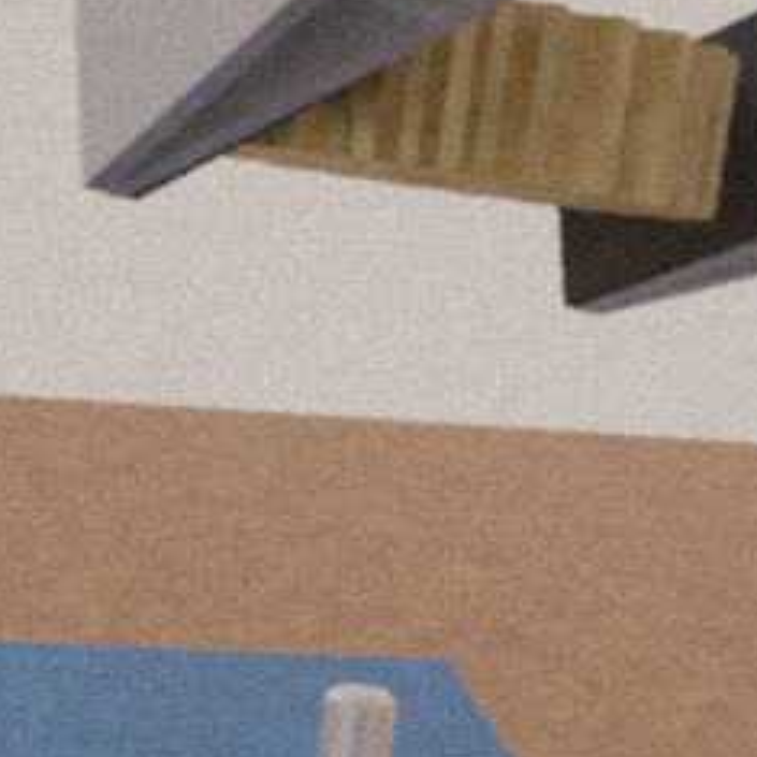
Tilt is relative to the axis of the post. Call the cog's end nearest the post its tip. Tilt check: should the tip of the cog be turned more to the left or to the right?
right

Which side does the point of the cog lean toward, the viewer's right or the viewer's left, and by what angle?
The viewer's left, 2°

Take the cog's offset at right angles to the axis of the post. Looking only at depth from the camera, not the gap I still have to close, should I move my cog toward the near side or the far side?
Toward the far side.
